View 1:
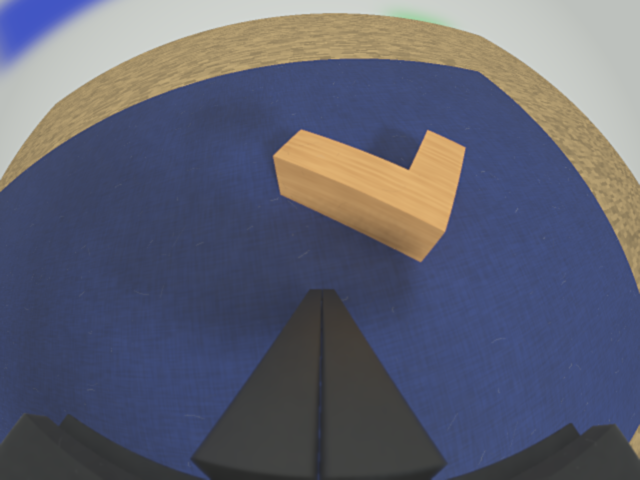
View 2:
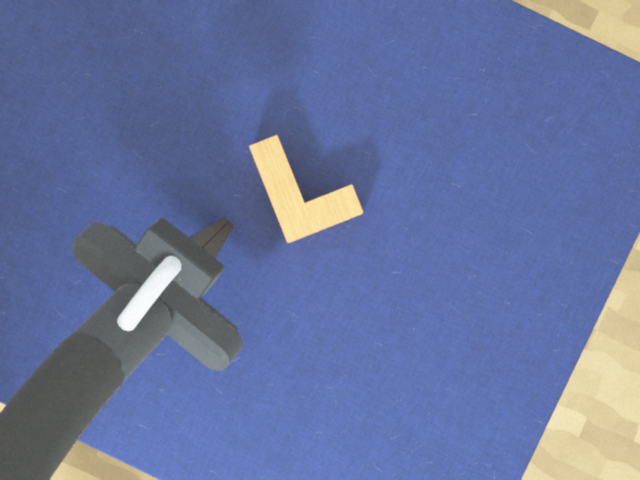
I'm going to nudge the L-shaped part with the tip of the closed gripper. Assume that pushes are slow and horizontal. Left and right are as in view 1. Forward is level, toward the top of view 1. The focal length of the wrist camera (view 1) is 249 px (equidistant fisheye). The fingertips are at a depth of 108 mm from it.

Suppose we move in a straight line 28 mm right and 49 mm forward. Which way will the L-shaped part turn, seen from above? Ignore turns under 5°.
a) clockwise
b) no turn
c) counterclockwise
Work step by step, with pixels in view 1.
The push goes from [321, 301] to [373, 210].
In view 1, it goes mostly up.
The center of mass is at [386, 186]. Projected to the push's height, it's at [383, 198].
The push's line passes through the center of mass.
Pushing up, through the center of mass, slides it with almost no turn.
Answer: b

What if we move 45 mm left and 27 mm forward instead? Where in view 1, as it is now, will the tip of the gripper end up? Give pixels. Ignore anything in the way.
[233, 246]

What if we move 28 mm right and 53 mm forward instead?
[372, 205]

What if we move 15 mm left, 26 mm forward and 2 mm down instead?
[292, 249]
